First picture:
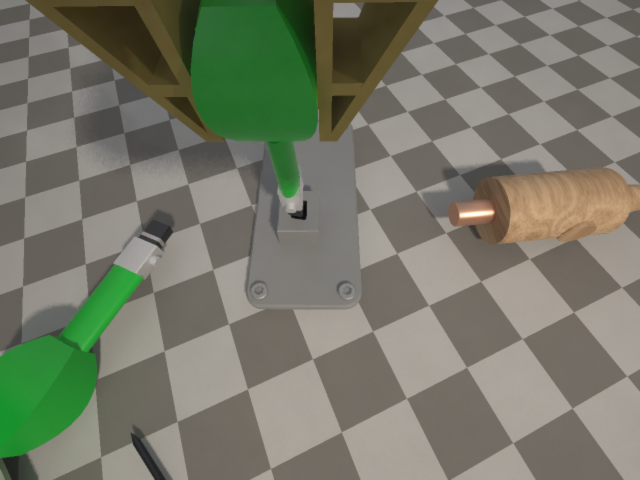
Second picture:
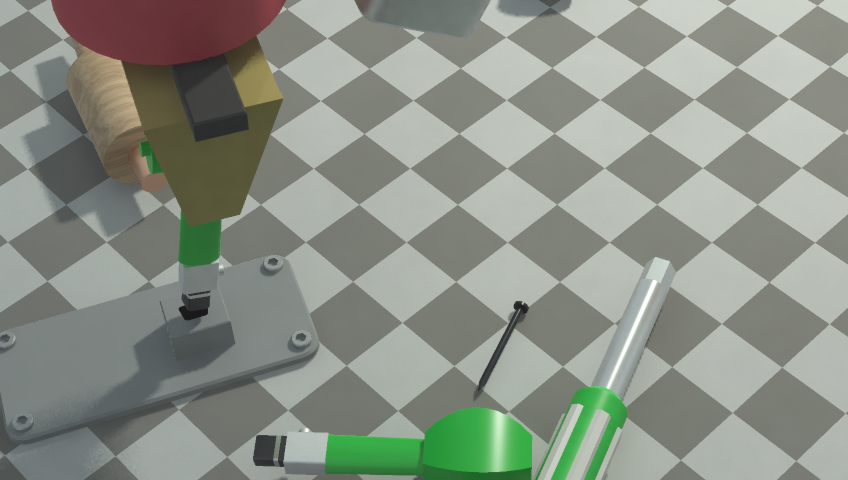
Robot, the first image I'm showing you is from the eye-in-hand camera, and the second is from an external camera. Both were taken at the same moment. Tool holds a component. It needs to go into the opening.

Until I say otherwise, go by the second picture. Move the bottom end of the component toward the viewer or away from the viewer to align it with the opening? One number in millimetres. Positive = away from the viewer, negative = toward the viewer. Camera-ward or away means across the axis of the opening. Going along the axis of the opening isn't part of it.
+0.8
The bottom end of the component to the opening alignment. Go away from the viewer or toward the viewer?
away
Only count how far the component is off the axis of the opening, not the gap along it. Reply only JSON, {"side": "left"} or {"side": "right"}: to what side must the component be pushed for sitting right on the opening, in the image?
{"side": "left"}
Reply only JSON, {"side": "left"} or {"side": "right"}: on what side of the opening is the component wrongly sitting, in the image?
{"side": "right"}
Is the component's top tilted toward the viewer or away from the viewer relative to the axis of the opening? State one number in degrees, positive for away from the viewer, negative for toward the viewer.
+0.6
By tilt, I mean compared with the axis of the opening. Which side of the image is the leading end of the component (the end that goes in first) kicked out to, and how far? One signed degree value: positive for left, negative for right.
10.5°
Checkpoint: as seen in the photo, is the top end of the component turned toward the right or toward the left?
right
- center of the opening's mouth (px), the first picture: (298, 210)
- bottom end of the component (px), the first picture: (295, 206)
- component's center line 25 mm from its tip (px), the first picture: (287, 172)
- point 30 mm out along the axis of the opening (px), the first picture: (291, 154)
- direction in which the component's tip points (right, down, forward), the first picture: [0.02, 0.32, 0.95]
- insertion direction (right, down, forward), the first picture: [0.02, 0.49, 0.87]
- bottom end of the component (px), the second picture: (196, 303)
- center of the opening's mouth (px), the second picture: (194, 310)
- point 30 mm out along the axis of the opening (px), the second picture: (179, 246)
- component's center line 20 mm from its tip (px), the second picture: (199, 258)
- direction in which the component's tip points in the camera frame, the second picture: [-0.14, 0.69, 0.71]
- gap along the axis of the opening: 4.0 mm
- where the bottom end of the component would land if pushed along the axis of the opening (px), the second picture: (198, 311)
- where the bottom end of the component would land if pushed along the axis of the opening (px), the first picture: (296, 212)
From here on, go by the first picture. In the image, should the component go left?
No
